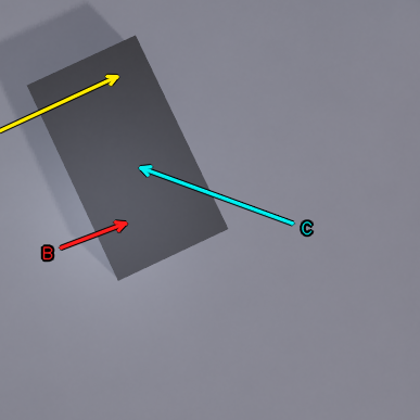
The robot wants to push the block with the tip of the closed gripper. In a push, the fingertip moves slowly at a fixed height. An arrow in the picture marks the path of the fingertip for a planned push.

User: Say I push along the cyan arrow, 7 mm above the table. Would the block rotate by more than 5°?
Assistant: Yes.
